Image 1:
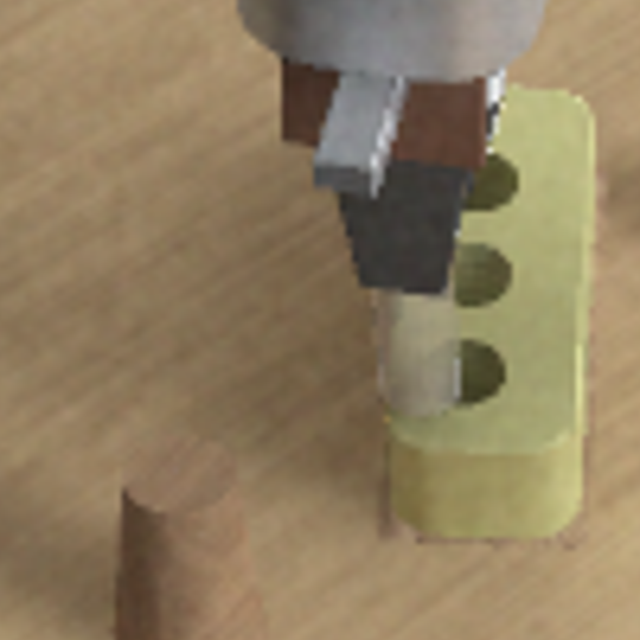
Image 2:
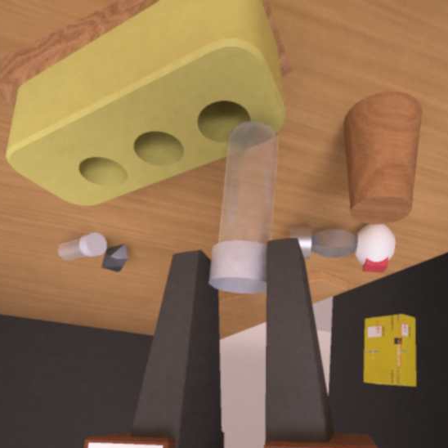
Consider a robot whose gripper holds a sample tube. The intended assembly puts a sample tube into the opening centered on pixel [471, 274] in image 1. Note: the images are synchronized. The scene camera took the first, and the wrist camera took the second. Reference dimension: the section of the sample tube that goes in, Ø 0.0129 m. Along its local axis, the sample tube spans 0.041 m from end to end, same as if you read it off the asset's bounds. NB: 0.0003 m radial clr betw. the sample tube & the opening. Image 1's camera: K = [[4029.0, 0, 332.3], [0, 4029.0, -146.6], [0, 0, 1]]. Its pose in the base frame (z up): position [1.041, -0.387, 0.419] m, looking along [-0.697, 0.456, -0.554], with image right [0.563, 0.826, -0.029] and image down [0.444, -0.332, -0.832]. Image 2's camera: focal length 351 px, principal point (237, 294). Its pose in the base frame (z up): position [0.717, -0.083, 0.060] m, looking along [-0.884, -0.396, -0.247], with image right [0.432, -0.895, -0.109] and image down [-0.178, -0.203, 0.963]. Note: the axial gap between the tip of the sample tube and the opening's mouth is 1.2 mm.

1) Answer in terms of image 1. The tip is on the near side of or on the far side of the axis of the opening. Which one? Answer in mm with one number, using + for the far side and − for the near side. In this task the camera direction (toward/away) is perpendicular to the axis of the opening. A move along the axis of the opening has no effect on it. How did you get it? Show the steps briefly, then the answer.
Image 1: tip at (420, 393), opening at (471, 274)
Image 2: tip at (254, 135), opening at (159, 149)
Let g be the gap along the axis, d the offset away from image 1's camera, and s the offset to the right in image 1
s ≈ -8.9 mm
In image 1 it looks -18.3 mm out along the axis: 0.64 g + 0.77 d + 0.01 s = -18.3
In image 2 it looks 24.2 mm across the axis (right is positive): -0.73 d - 0.68 s = 24.2
Solving: g = 1.5 mm, d = -24.9 mm
Final answer: -24.9
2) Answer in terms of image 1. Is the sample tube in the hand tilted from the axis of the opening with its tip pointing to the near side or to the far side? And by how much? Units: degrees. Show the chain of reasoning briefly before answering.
Tip at (420, 393)
20 mm back along its center line: (413, 296)
If it were straight, that would be at (416, 312)
The difference has a component of 17.8 px to the far side
At about 5.04 px/mm, that's 17.8 / 5.04 = 3.5 mm
Its rear end leans asin(3.5 / 20) = 10° that way, so its tip points to the near side
Final answer: 10° to the near side
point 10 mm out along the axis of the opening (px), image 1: (470, 234)
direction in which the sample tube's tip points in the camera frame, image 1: [0.07, 0.83, 0.56]
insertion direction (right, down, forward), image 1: [0.05, 0.72, 0.70]
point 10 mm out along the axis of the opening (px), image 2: (158, 180)
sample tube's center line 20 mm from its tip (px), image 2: (248, 205)
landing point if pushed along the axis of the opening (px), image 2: (253, 132)
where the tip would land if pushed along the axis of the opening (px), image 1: (420, 398)
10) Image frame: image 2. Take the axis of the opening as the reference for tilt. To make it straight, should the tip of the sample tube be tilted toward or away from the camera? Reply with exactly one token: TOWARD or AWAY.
AWAY
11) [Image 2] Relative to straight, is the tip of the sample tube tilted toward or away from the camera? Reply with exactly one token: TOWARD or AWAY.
TOWARD
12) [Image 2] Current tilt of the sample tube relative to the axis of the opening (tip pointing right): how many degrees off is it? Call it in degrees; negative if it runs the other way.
+8
